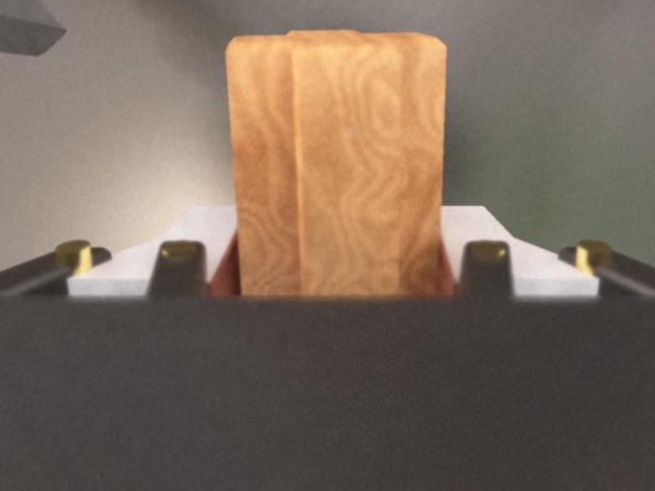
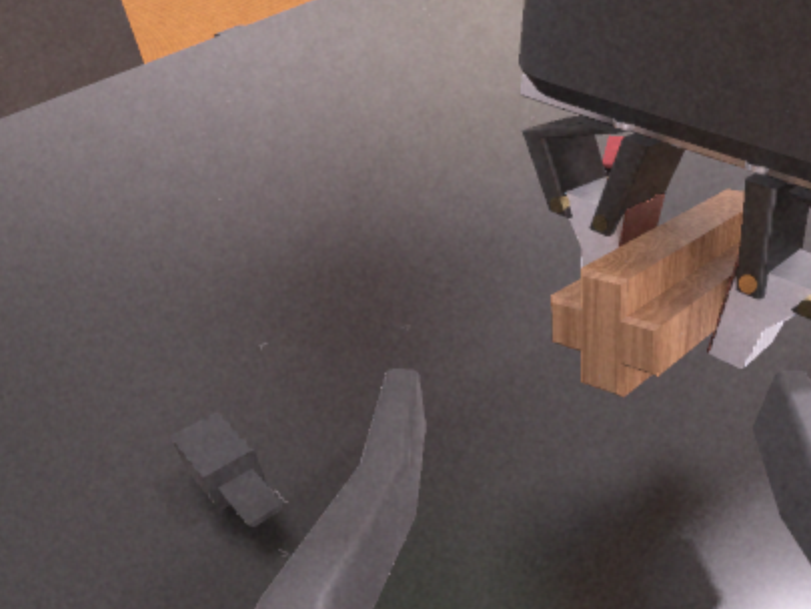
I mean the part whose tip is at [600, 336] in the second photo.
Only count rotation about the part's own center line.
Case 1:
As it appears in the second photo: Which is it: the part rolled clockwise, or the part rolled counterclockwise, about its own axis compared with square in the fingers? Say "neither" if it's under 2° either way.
Counterclockwise
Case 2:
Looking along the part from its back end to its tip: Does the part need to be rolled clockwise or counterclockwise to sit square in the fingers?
Counterclockwise
